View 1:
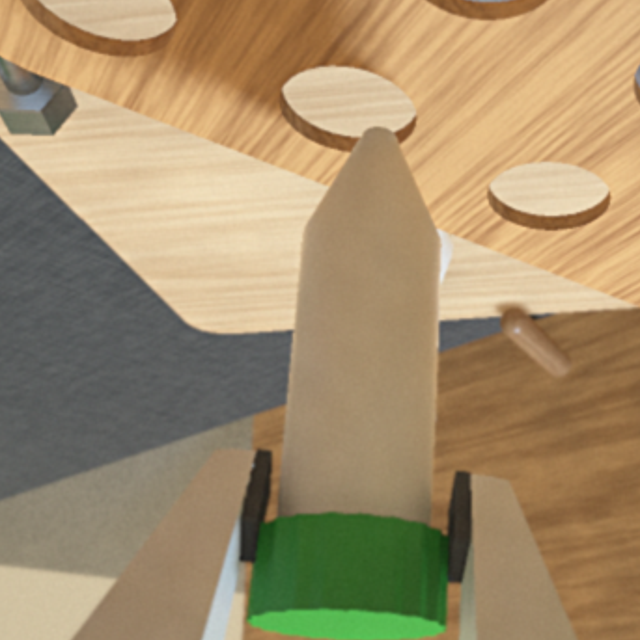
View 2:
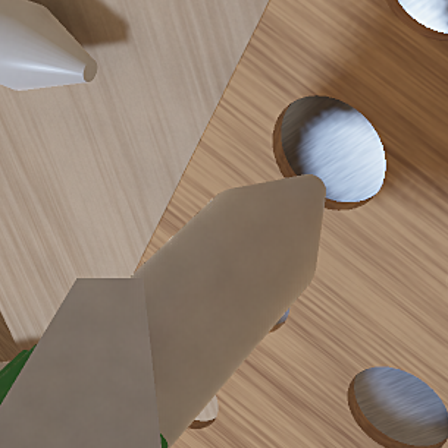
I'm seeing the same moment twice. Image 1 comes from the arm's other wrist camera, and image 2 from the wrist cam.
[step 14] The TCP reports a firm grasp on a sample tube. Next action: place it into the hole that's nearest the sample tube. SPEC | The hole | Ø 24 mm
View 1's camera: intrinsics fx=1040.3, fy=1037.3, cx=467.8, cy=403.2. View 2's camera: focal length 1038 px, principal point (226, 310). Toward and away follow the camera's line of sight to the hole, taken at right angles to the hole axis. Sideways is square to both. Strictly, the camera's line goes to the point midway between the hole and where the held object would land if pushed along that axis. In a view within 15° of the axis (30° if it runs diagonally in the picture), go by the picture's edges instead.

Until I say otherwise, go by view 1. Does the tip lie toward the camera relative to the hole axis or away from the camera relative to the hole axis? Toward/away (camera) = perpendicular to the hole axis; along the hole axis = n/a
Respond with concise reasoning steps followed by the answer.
View 1: tip at (379, 136), hole at (348, 112)
View 2: tip at (312, 187), hole at (327, 154)
Let g be the gap along the axis, d the offset away from view 1's camera, and s the offset to the right in view 1
s ≈ 5.9 mm
In view 1 it looks 3.1 mm out along the axis: 0.81 g + 0.59 d - 0.01 s = 3.1
In view 2 it looks 2.6 mm across the axis (down is positive): -0.83 d + 0.55 s = 2.6
Solving: g = 3.3 mm, d = 0.8 mm
=> away
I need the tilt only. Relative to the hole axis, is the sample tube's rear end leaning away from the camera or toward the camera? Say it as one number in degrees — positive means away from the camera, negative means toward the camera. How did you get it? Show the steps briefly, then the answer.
Tip at (379, 136)
50 mm back along its center line: (362, 403)
If it were straight, that would be at (345, 401)
The difference has a component of 0.4 px away from the camera
At about 2.26 px/mm, that's 0.4 / 2.26 = 0.2 mm
Its rear end leans asin(0.2 / 50) = 0° that way
=> 0
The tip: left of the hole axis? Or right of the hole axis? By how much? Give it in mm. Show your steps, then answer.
Tip at (379, 136), hole at (348, 112)
Gap along the axis ≈ 3.4 mm
Pushed straight in, it lands at (381, 120)
Its miss has a component of 33.8 px right
Scale that way ≈ 5.77 px/mm
Offset = 33.8 / 5.77 = 5.9 mm
=> right, 5.9 mm
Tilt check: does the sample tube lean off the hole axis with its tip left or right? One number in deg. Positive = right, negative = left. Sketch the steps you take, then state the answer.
Tip at (379, 136)
50 mm back along its center line: (362, 403)
If it were straight, that would be at (345, 401)
The difference has a component of 16.3 px right
At about 6.39 px/mm, that's 16.3 / 6.39 = 2.6 mm
Its rear end leans asin(2.6 / 50) = 3° that way, so its tip points left
=> -3
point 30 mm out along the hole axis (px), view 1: (327, 263)
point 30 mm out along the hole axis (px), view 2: (249, 229)
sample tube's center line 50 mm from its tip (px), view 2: (169, 338)
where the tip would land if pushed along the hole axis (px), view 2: (320, 179)
